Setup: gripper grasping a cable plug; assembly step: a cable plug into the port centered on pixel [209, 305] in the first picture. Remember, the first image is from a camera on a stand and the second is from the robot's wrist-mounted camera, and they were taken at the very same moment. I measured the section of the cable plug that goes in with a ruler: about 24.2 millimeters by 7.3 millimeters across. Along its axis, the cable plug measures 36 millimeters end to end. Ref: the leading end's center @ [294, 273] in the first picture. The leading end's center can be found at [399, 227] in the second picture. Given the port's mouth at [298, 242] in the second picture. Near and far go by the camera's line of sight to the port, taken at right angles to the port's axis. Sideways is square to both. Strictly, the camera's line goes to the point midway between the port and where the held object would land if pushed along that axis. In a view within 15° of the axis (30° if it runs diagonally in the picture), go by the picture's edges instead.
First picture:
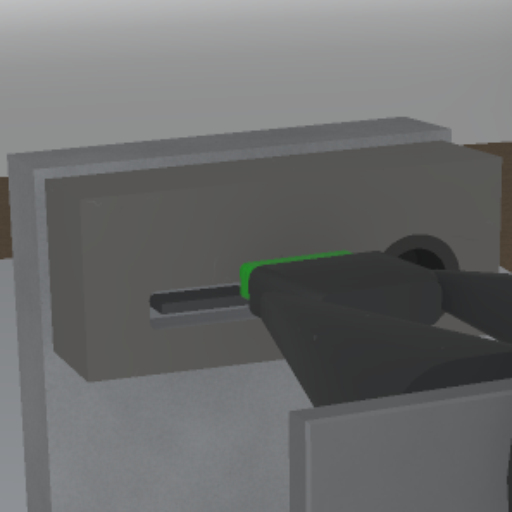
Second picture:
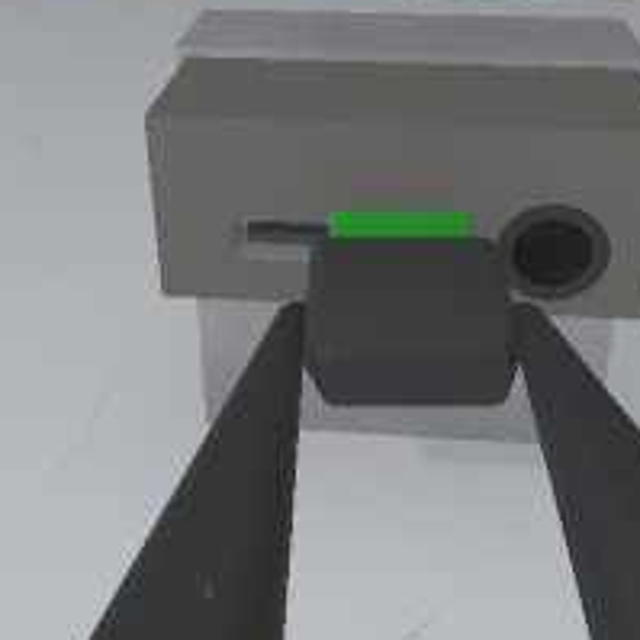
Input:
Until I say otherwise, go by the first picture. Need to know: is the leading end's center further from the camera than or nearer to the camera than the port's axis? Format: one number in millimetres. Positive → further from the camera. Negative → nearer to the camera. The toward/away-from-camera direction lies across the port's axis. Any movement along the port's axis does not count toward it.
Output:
12.3
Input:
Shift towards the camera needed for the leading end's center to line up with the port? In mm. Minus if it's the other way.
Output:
12.3
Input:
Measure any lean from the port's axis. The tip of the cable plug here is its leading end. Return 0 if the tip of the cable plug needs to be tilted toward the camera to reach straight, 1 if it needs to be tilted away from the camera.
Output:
1
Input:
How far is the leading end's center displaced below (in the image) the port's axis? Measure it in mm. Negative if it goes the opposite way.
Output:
-13.8
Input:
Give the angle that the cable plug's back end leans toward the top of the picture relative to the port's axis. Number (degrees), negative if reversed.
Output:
2
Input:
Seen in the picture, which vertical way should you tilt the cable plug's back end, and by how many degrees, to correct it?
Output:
Down, 2°
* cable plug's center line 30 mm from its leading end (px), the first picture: [365, 303]
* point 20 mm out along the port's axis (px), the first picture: [243, 326]
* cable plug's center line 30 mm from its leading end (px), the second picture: [412, 348]
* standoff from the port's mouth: 1.1 mm
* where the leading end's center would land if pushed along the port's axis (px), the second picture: [399, 223]
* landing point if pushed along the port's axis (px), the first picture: [293, 272]
